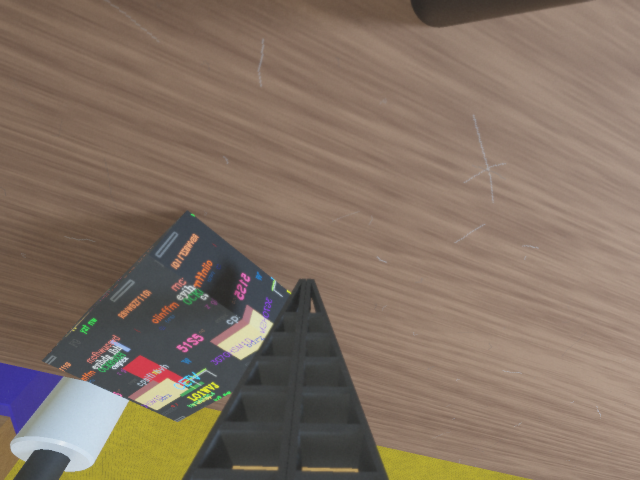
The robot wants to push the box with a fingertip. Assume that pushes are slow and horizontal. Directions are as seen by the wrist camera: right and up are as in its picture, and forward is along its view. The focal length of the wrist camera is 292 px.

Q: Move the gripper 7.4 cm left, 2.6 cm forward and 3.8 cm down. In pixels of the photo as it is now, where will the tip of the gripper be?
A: (194, 337)

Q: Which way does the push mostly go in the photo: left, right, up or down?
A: left

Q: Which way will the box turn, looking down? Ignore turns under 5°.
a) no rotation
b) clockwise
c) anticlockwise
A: a
